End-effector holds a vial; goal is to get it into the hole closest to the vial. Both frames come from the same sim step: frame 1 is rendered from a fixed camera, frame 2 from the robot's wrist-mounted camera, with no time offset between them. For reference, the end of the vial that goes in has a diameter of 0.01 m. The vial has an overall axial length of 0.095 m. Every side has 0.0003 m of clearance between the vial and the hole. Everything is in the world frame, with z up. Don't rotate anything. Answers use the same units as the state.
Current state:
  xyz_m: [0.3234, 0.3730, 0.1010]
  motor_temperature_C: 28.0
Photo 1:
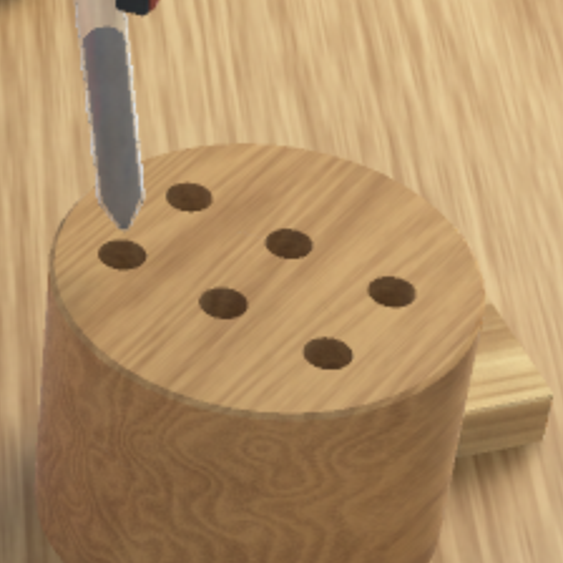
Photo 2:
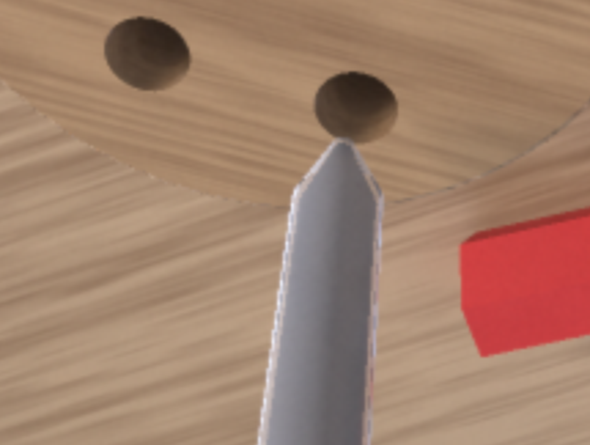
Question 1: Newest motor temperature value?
28.0 C
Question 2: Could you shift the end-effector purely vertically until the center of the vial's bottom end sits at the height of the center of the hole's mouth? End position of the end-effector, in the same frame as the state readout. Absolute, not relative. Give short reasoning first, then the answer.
Now at [0.3234, 0.3730, 0.1010]
Move by [0.0000, 0.0000, -0.0073]
x: 0.3234 + 0.0000 = 0.3234
y: 0.3730 + 0.0000 = 0.3730
z: 0.1010 - 0.0073 = 0.0937
So: [0.3234, 0.3730, 0.0937]
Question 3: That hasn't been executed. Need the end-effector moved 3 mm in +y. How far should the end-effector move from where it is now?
[0.0000, 0.0030, 0.0000]
